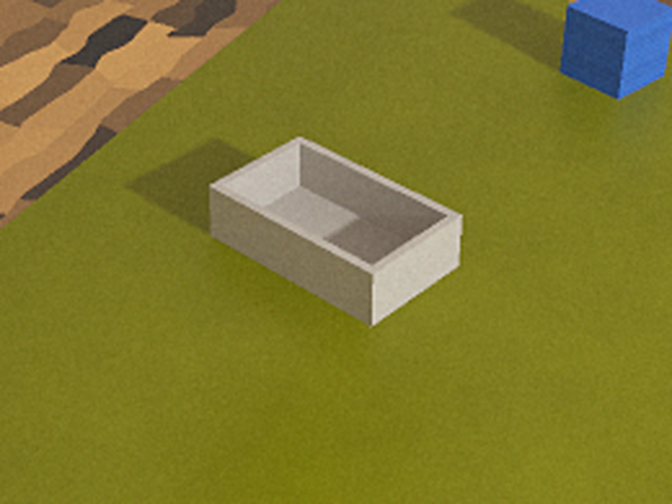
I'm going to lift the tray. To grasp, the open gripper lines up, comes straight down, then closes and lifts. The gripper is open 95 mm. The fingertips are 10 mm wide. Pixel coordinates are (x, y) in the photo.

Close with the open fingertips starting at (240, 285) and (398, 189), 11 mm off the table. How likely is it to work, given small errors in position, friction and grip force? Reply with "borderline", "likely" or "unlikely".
borderline
